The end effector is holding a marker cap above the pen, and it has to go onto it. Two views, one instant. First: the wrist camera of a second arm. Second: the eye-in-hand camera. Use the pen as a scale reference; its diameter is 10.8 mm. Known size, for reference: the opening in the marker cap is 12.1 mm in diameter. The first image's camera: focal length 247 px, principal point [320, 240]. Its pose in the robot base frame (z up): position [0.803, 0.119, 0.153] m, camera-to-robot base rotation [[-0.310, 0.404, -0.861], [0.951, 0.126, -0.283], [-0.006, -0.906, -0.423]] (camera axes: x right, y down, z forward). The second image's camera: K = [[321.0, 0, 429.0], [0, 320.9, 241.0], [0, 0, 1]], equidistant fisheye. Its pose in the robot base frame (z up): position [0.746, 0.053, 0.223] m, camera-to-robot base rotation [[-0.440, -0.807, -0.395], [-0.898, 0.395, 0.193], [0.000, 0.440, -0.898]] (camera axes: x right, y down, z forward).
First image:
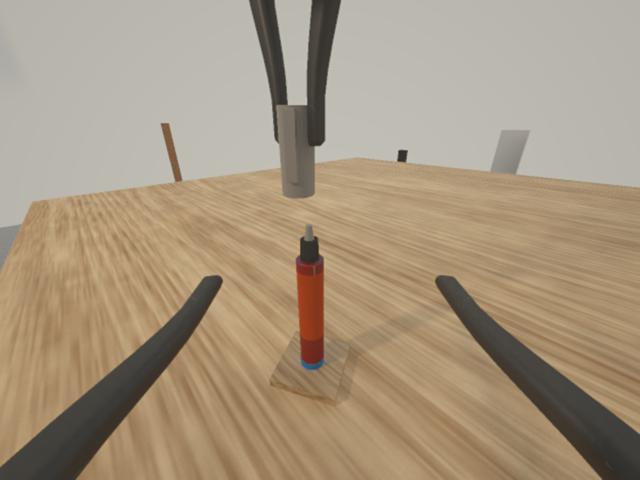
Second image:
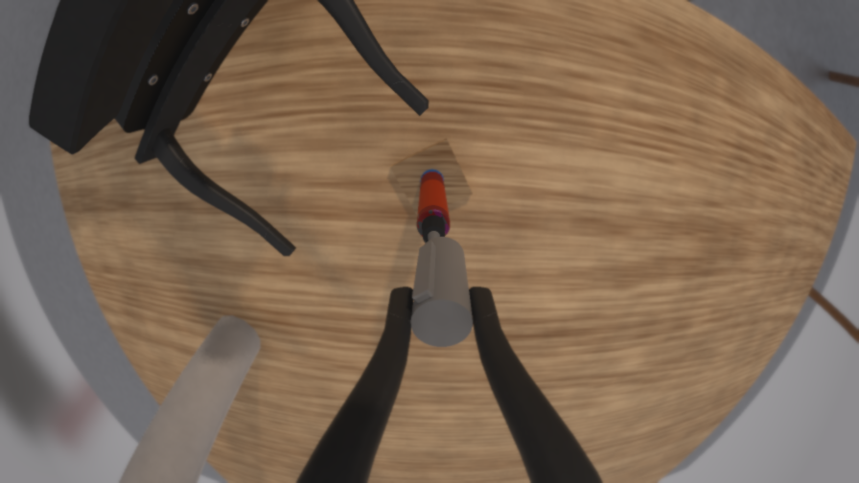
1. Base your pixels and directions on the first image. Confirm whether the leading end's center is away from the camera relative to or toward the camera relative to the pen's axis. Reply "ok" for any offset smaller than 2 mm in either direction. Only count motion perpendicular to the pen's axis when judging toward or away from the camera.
ok

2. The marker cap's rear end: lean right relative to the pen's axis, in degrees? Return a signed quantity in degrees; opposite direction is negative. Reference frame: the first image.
0

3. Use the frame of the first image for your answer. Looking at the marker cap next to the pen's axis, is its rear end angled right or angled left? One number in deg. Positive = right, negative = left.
0

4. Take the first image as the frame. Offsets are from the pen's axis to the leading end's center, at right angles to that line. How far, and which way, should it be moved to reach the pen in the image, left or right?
4.5 mm right

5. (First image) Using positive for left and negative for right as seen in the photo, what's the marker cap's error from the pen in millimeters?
+4.5 mm

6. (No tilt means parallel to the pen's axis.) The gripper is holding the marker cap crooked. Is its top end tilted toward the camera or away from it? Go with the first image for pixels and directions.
toward

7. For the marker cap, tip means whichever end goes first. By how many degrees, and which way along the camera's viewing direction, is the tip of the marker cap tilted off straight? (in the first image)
2° away from the camera
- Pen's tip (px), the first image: [308, 225]
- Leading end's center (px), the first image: [298, 193]
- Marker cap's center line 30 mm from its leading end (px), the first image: [296, 125]
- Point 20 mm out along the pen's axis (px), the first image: [307, 186]
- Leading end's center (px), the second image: [442, 256]
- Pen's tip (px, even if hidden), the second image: [434, 244]
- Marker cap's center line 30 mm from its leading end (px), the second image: [441, 307]
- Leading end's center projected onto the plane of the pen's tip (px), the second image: [440, 236]
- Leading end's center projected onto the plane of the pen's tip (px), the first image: [300, 225]

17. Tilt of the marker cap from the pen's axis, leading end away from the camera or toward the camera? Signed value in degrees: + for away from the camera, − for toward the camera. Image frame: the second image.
1

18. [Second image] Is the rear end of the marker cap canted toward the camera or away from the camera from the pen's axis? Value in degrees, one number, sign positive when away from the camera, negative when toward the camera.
-1

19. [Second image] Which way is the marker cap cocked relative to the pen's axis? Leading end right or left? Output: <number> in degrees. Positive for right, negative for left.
2

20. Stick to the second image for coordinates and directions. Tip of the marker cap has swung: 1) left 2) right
2

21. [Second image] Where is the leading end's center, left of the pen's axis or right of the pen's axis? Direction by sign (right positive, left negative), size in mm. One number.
2.9
